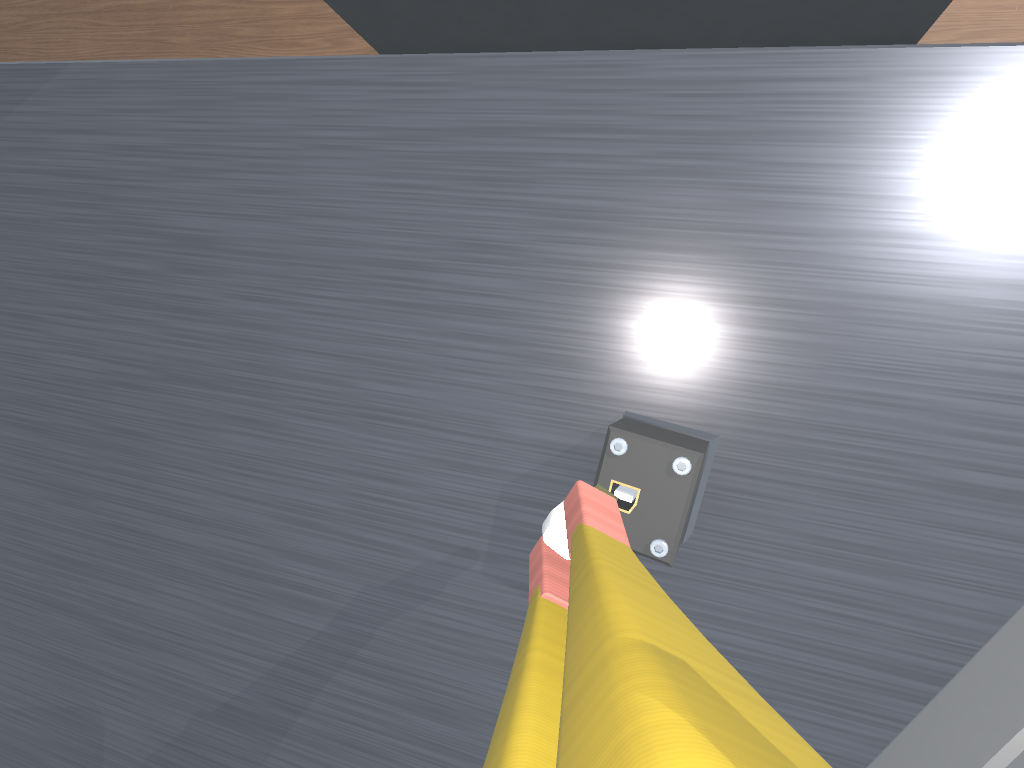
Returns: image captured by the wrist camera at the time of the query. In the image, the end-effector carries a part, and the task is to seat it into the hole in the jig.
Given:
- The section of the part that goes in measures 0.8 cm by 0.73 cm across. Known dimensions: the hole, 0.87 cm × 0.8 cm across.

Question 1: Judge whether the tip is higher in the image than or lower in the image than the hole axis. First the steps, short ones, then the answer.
Tip at (602, 499), hole at (622, 497)
Gap along the axis ≈ 8.6 mm
Pushed straight in, it lands at (608, 493)
Its miss has a component of 2.5 px toward the top of the picture
Scale that way ≈ 2.9 px/mm
Offset = 2.5 / 2.9 = 0.9 mm
Answer: Higher

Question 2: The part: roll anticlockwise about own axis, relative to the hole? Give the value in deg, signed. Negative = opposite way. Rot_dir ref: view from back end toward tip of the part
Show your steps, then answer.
Across its tip, its midline runs from (592, 492) to (613, 506)
Matched to the hole, that would run from (591, 495) to (614, 503)
So it's rolled about 18° clockwise
Answer: -18

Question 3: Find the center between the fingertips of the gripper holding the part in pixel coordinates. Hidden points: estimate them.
(572, 528)

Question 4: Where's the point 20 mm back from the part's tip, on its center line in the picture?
(586, 515)

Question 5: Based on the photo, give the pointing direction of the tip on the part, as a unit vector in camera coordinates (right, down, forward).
[0.39, -0.05, 0.92]
